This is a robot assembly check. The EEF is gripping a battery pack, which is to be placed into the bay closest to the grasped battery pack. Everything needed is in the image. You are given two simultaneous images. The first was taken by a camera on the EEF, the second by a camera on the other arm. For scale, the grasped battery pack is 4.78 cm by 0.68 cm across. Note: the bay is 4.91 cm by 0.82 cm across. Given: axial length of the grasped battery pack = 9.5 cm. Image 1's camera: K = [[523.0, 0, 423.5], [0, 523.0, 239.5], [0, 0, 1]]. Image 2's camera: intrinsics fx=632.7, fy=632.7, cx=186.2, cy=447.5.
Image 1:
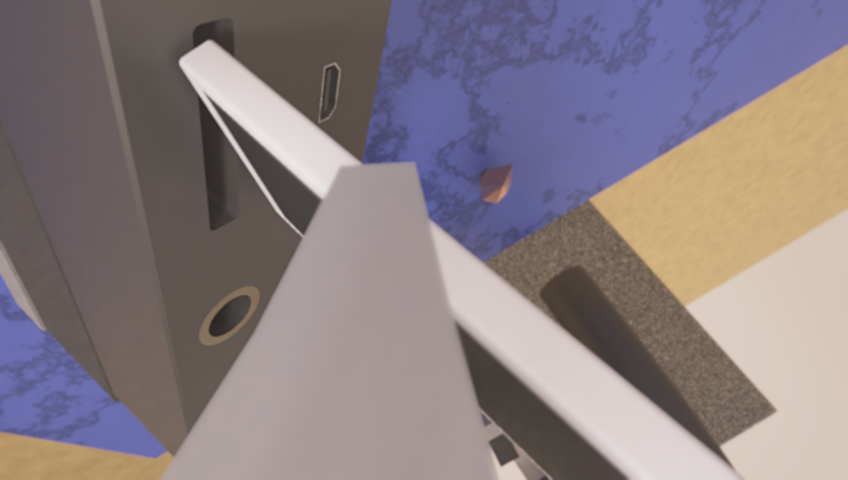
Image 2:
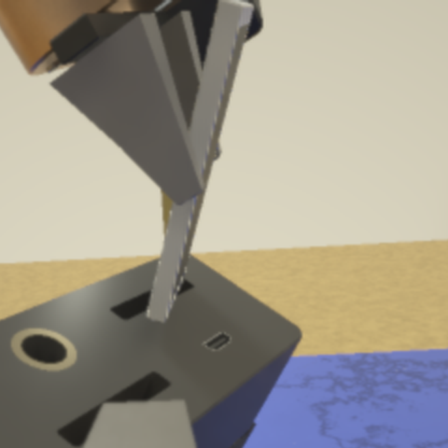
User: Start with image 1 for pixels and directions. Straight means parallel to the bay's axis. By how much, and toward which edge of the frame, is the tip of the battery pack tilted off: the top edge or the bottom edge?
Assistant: 5° toward the top edge
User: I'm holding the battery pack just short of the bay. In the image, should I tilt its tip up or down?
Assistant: Down
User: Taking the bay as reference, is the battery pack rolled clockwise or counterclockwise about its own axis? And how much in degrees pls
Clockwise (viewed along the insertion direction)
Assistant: 24 degrees counterclockwise
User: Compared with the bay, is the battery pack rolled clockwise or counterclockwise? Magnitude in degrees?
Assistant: 24 degrees counterclockwise
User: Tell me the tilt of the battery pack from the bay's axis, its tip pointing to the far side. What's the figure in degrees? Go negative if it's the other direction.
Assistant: 7
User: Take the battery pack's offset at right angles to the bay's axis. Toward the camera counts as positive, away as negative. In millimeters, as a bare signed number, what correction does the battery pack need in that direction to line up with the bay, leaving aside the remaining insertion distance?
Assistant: 3.0
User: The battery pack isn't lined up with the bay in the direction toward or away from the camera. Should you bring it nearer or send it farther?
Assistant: Nearer
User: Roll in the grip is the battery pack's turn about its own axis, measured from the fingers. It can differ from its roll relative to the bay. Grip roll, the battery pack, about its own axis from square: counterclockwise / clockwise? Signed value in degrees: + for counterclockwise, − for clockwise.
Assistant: 0
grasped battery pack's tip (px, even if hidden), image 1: (249, 141)
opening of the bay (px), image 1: (220, 139)
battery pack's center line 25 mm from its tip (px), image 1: (326, 211)
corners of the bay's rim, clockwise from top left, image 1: (191, 26), (233, 15), (239, 216), (210, 233)
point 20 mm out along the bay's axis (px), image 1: (290, 193)
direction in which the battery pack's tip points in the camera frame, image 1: [-0.70, -0.59, 0.40]
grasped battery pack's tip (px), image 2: (166, 295)
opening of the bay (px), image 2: (155, 297)
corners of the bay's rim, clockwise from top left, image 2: (107, 308), (180, 276), (196, 286), (125, 321)
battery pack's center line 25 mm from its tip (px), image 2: (182, 232)
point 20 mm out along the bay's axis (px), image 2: (171, 251)
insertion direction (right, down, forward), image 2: [-0.34, 0.68, 0.65]
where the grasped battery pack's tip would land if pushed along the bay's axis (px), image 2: (163, 303)
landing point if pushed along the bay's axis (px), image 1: (238, 132)
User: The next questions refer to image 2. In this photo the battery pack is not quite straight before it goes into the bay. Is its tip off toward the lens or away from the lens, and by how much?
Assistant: Toward the lens, 6°
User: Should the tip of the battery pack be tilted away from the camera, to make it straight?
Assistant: Yes
